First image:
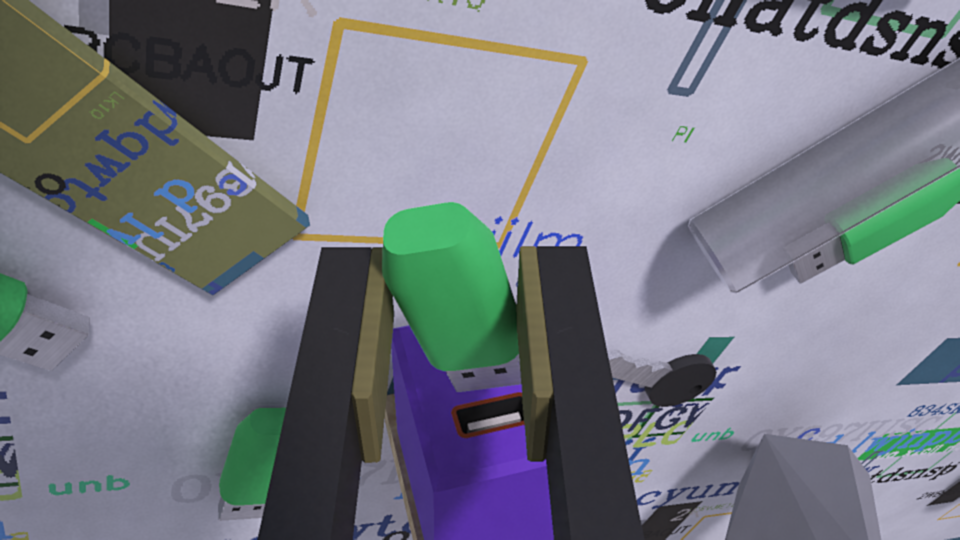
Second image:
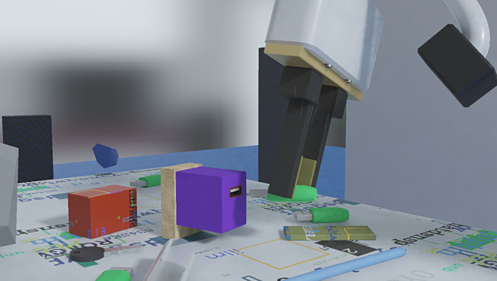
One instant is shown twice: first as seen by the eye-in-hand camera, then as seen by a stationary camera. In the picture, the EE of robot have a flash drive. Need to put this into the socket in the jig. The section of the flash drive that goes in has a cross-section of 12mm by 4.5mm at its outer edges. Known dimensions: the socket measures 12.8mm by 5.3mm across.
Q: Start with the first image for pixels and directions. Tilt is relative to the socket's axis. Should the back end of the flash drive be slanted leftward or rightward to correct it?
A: It should be slanted rightward.
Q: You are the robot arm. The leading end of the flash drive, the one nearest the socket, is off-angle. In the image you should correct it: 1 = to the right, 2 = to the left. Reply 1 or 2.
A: 2
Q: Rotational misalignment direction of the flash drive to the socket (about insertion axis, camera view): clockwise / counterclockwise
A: clockwise
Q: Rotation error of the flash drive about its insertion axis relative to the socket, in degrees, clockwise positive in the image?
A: +15
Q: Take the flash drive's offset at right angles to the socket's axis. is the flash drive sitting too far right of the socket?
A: no
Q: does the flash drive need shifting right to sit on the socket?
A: yes
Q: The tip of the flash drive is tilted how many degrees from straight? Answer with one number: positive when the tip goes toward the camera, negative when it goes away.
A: -9°
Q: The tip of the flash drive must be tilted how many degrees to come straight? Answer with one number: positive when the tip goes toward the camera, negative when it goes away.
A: +9°
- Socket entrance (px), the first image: [493, 414]
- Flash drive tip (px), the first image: [490, 376]
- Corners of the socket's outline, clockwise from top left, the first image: [455, 410], [522, 395], [531, 419], [462, 434]
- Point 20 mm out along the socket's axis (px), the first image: [499, 346]
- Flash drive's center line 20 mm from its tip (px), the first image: [463, 314]
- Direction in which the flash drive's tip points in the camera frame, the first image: [0.23, 0.57, 0.79]
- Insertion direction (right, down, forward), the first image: [-0.03, 0.68, 0.73]
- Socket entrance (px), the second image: [236, 191]
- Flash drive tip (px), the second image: [252, 193]
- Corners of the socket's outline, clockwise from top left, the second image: [230, 189], [241, 185], [241, 193], [230, 197]
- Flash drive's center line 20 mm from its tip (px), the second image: [282, 193]
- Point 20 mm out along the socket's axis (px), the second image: [262, 194]
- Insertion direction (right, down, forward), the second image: [-0.84, -0.06, 0.55]
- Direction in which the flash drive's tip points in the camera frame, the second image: [-0.95, 0.02, 0.30]
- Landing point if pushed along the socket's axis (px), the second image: [236, 191]
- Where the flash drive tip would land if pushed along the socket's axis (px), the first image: [487, 415]
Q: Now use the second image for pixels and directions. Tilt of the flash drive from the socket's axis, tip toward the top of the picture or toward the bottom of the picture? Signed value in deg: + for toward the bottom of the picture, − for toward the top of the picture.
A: +7
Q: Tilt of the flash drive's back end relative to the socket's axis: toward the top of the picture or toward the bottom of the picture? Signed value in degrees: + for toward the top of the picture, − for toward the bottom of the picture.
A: +7
